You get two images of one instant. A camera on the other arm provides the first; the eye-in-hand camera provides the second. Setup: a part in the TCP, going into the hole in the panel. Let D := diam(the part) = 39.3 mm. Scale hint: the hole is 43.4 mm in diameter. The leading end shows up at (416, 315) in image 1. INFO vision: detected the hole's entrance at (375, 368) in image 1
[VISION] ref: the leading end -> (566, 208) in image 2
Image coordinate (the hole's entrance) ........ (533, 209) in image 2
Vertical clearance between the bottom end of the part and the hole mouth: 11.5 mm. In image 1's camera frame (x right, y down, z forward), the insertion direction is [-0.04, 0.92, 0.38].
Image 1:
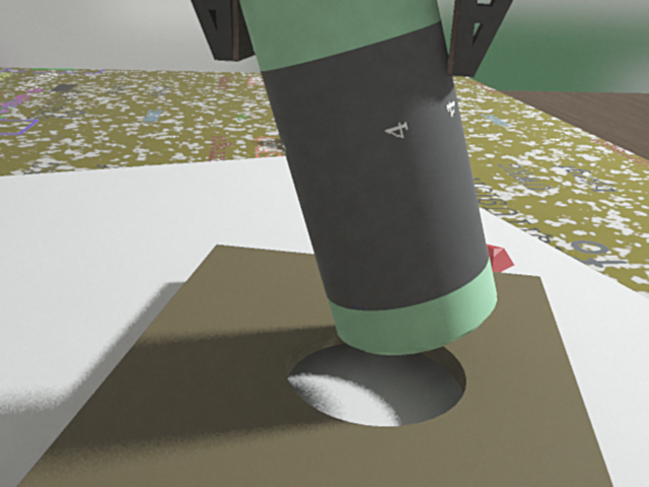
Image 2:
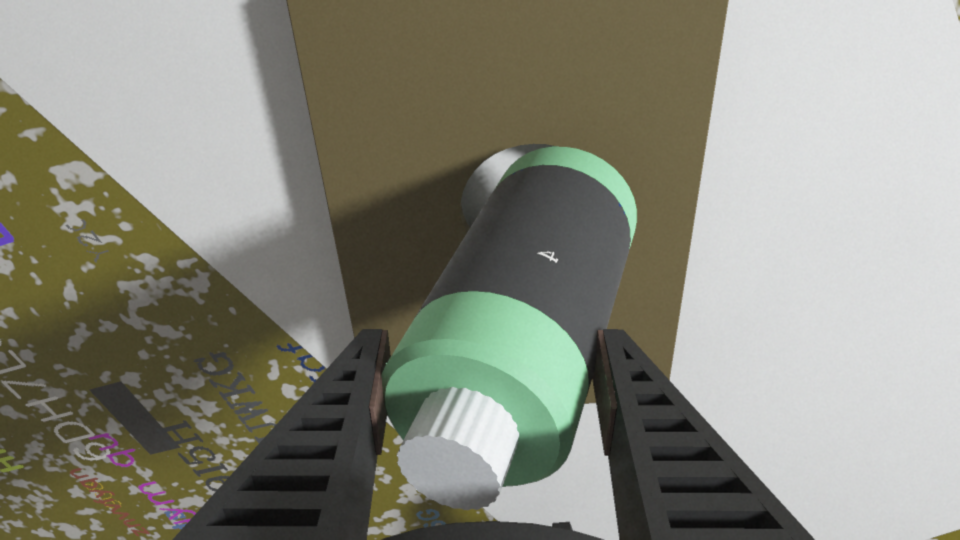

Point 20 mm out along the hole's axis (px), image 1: (381, 294)
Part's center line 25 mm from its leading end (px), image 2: (543, 258)
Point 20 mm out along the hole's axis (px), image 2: (536, 248)
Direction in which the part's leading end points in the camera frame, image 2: [0.32, -0.57, 0.76]
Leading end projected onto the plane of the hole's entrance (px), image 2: (562, 187)
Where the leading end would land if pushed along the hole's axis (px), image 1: (412, 356)

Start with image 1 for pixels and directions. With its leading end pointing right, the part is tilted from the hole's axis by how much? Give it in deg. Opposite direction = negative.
18

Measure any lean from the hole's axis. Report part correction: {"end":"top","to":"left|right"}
{"end":"top","to":"right"}

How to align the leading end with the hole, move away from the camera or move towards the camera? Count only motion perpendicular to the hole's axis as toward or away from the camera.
Towards

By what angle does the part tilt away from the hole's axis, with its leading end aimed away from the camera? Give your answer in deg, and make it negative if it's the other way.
-1
